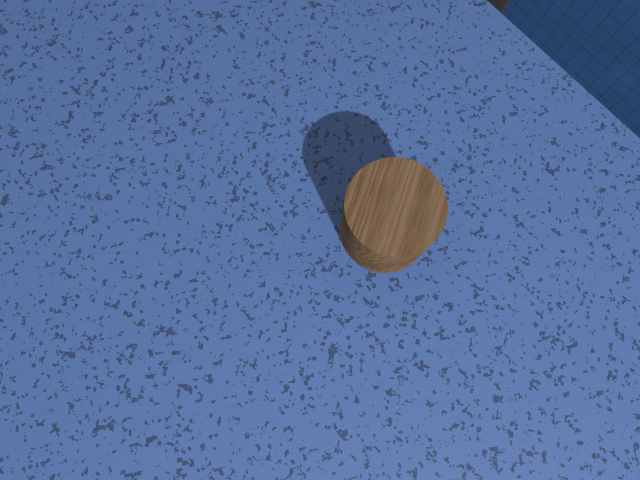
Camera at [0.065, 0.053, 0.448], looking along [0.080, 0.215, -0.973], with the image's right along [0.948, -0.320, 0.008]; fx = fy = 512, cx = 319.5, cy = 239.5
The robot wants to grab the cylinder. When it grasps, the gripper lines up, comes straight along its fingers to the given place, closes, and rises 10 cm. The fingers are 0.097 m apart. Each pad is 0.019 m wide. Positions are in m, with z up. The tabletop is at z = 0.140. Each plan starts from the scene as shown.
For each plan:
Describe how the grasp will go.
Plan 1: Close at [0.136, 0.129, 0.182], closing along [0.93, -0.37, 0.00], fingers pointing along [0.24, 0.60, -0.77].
It's held firmly, and lifts cleanly.
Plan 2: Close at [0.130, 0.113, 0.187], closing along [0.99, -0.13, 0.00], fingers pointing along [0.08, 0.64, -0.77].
It's held firmly, and lifts cleanly.
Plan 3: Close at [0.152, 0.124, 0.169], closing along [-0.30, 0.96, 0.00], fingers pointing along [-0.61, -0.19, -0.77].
It slips out as the fingers close.
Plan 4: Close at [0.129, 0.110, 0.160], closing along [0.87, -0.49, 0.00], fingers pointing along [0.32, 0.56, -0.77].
It's held firmly, and lifts cleanly.
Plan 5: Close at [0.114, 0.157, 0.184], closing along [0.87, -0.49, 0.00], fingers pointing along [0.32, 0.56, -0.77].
A finger hits the cylinder on the way in.
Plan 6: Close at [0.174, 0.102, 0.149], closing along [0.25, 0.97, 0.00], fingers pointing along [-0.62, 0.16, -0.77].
The fingers miss it, and close on air.
